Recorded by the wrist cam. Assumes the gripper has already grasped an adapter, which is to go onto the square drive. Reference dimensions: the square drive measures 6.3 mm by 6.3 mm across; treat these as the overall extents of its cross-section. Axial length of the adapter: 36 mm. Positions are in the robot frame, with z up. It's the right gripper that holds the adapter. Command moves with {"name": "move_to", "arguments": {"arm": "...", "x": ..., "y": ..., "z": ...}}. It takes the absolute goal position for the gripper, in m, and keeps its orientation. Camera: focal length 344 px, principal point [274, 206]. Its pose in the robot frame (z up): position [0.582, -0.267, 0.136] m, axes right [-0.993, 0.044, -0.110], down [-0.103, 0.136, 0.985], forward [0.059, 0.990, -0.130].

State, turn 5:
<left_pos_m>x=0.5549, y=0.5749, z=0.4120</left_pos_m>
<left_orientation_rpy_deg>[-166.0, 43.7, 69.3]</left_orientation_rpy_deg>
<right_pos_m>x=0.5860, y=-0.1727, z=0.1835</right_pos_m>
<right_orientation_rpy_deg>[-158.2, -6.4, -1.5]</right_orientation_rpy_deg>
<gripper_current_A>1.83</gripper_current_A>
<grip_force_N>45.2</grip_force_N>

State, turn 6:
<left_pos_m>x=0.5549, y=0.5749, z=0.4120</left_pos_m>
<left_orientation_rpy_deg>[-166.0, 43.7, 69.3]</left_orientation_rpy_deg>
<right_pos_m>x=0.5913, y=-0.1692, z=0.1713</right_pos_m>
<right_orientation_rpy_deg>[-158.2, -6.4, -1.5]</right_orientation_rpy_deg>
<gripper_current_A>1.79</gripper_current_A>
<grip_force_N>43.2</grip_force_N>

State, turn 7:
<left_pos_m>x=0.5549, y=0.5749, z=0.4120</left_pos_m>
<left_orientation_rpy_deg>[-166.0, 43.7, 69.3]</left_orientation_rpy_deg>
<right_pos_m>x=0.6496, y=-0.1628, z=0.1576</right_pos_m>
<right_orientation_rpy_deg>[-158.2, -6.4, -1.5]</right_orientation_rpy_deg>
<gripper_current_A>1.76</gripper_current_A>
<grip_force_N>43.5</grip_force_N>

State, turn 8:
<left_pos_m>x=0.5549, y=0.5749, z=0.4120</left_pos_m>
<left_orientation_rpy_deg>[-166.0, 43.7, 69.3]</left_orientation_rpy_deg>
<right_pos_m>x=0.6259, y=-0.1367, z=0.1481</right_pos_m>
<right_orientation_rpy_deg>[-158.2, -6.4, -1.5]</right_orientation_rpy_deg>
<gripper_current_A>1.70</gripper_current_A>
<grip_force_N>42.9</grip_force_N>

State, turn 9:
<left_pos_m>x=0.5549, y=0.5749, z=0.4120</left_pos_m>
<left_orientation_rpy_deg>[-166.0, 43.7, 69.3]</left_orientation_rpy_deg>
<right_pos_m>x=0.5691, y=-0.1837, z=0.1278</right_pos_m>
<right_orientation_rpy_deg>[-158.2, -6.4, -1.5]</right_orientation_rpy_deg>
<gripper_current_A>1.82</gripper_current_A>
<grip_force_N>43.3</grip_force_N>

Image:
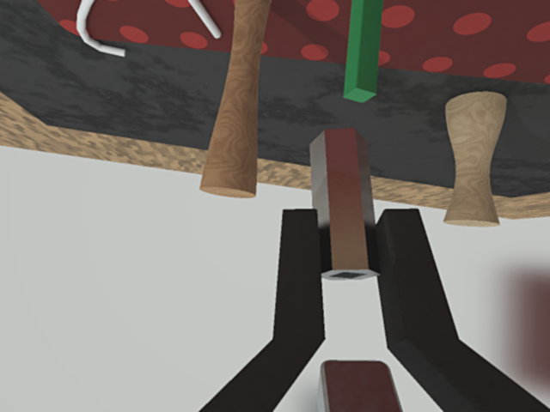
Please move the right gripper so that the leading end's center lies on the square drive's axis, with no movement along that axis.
{"name": "move_to", "arguments": {"arm": "right", "x": 0.5650, "y": -0.1876, "z": 0.1278}}
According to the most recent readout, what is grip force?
43.3 N
